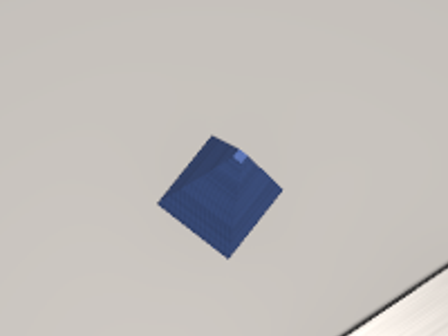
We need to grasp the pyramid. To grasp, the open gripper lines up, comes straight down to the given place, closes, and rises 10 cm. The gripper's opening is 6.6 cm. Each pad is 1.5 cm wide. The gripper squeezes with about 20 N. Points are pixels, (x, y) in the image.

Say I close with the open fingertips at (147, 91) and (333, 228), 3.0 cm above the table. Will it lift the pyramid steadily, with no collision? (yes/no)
yes
